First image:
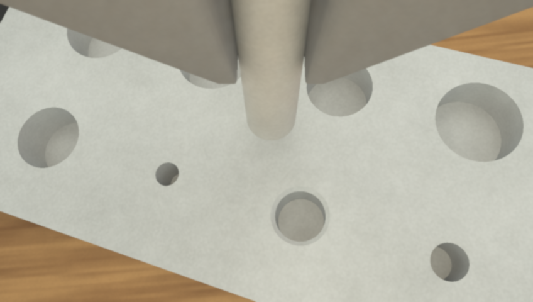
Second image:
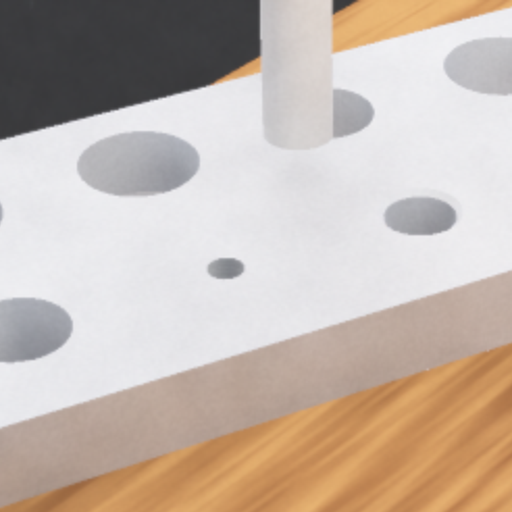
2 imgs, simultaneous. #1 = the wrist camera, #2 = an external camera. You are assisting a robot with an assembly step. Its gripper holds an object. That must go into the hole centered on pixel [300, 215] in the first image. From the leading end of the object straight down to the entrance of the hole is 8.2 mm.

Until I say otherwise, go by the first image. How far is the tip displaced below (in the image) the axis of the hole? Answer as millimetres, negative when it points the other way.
-22.7

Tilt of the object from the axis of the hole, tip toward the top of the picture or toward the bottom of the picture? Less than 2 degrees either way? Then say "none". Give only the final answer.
down

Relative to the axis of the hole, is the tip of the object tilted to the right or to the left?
left
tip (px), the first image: (271, 117)
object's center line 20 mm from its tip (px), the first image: (271, 75)
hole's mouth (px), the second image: (420, 211)
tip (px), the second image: (298, 134)
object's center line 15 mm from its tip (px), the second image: (296, 53)
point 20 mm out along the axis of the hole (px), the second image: (419, 109)
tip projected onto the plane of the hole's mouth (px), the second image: (299, 175)
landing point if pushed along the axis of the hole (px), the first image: (273, 128)

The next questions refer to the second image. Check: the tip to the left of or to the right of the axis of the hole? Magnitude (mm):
20.5 mm left

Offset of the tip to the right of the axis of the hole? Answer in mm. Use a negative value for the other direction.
-20.5
